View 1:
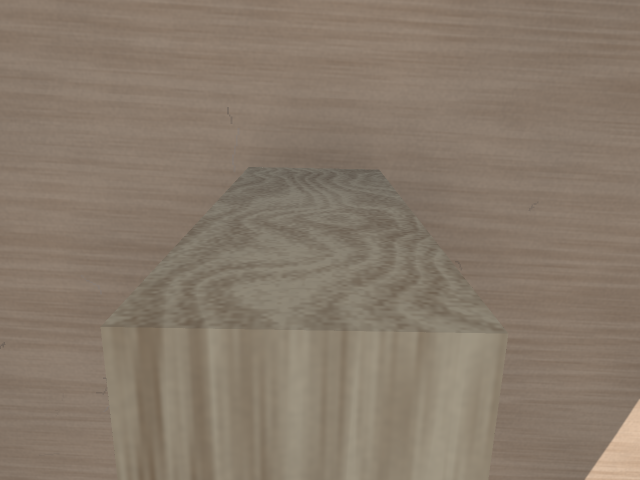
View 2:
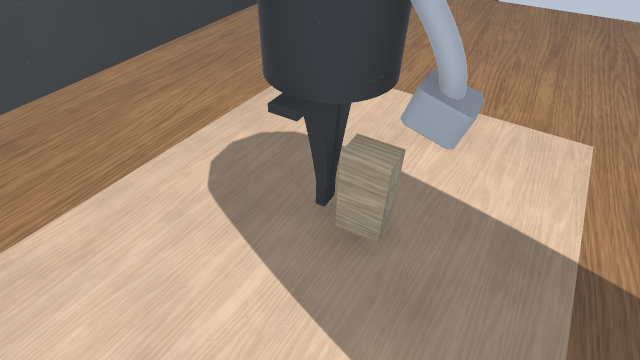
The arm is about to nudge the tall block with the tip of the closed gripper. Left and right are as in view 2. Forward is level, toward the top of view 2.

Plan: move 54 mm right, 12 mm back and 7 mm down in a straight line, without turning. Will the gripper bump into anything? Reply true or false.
true
